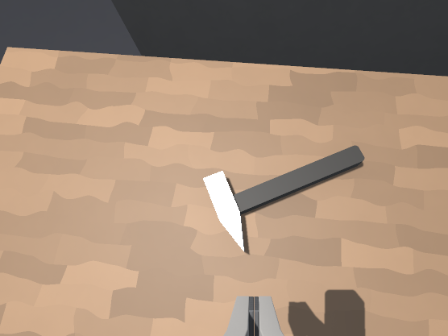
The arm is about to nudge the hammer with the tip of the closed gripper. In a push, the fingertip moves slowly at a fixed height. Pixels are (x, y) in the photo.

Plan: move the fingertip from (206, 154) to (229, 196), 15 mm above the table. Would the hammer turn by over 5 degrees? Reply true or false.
false

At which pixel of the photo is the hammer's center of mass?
(233, 203)

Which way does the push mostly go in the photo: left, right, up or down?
down
